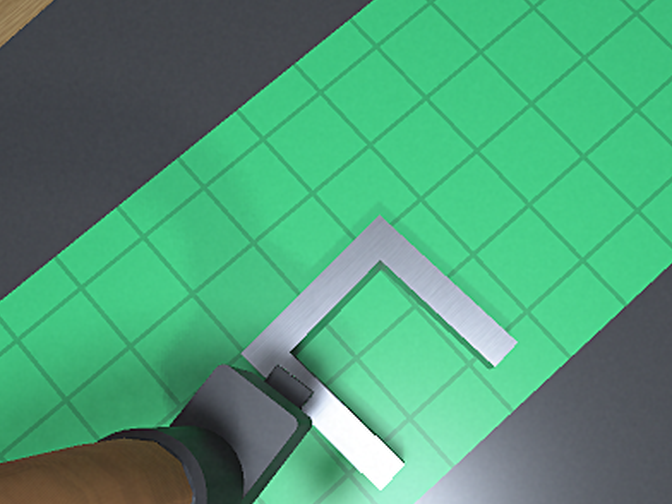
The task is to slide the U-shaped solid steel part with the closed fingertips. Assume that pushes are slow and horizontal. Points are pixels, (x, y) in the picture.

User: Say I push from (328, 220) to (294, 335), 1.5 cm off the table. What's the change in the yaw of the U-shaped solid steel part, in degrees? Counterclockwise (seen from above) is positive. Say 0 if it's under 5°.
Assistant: 12
